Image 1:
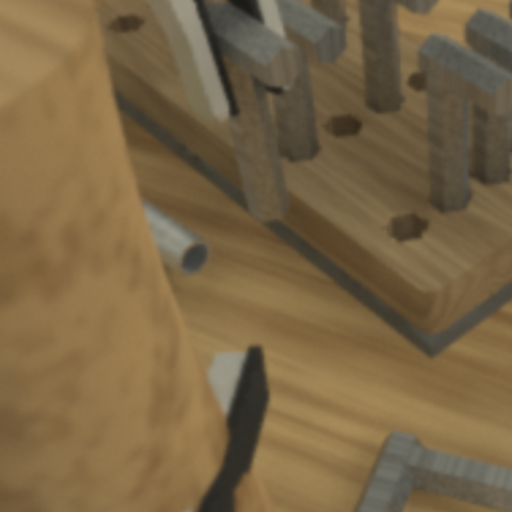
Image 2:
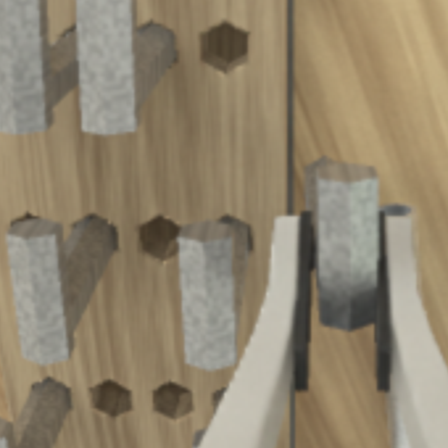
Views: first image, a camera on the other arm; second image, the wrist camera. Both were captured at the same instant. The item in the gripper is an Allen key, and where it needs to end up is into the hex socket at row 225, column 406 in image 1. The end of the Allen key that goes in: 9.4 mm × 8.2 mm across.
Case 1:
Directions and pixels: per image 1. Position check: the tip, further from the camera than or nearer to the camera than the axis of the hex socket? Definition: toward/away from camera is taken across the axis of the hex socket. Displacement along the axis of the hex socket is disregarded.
Further
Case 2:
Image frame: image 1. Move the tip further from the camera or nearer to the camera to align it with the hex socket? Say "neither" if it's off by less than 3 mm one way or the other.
Nearer
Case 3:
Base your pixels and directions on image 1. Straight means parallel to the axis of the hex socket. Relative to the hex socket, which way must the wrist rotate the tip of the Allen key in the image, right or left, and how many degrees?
Left, 2 degrees
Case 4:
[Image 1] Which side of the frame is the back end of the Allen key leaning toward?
Left
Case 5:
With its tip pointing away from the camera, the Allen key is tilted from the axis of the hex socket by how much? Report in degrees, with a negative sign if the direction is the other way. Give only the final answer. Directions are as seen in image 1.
1
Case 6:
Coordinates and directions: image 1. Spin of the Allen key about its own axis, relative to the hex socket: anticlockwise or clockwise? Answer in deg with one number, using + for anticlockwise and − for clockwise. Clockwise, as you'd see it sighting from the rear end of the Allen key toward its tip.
1
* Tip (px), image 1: (270, 210)
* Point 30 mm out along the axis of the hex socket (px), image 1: (400, 122)
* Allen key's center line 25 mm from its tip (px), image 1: (251, 127)
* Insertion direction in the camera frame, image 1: [-0.02, 0.71, 0.70]
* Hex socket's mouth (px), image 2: (224, 48)
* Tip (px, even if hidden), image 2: (324, 177)
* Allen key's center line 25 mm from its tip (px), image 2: (334, 224)
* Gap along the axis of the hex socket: 0.03 cm
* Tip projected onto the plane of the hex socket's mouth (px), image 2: (324, 176)
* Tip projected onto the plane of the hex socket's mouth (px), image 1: (270, 211)
